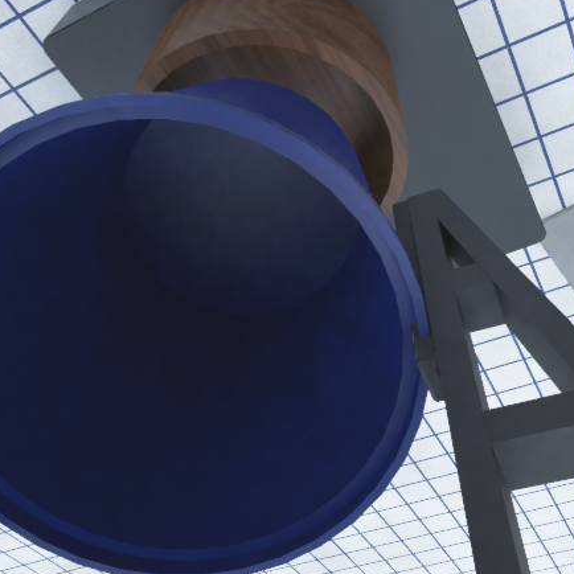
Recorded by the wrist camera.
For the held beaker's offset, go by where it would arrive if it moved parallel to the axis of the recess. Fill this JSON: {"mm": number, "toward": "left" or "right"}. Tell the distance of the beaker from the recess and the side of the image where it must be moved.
{"mm": 2.9, "toward": "right"}
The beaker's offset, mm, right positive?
-2.9 mm
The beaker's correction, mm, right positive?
2.9 mm
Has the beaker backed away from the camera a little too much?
Yes
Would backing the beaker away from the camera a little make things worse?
Yes
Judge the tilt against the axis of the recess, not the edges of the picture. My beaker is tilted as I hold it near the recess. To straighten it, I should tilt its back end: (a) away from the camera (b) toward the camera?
a
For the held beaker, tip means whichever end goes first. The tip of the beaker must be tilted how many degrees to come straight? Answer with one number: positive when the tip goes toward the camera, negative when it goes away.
+21°
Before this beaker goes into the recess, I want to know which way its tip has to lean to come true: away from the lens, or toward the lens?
Toward the lens
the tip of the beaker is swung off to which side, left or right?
right
